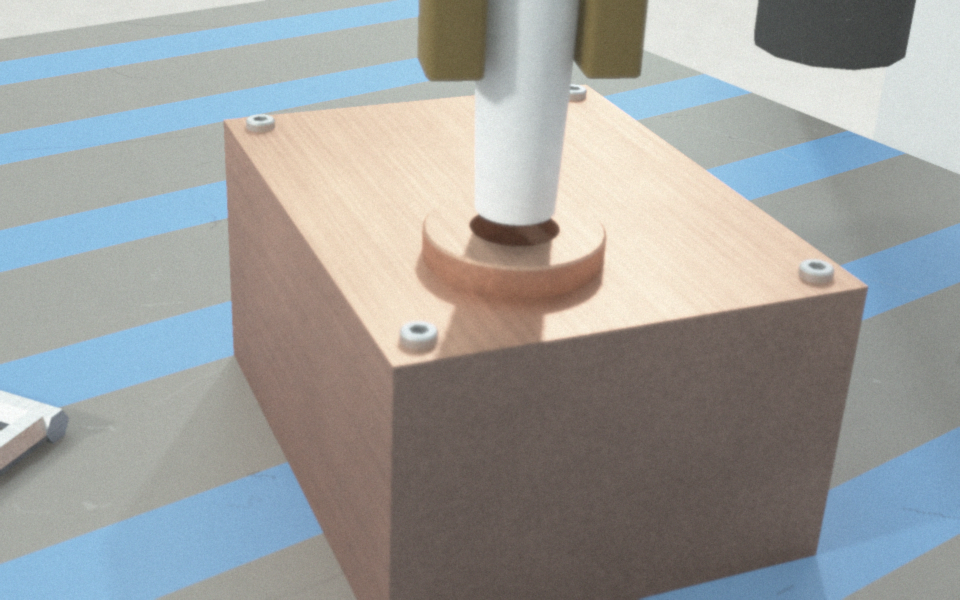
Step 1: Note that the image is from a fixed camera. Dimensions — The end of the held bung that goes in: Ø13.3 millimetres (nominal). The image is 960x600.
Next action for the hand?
It's lined up and straight, so slide it straight in.
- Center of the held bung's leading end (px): [515, 208]
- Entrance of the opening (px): [514, 226]
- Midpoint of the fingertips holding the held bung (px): [528, 68]
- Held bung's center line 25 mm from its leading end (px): [525, 43]
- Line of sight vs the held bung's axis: 66.2°
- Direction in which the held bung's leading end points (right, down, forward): [-0.04, 0.89, 0.46]
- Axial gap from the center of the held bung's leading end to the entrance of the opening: 3 mm
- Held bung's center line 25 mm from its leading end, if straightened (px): [525, 43]
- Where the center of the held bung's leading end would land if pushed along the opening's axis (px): [514, 227]
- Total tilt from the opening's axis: 0.0°
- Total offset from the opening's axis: 0 mm
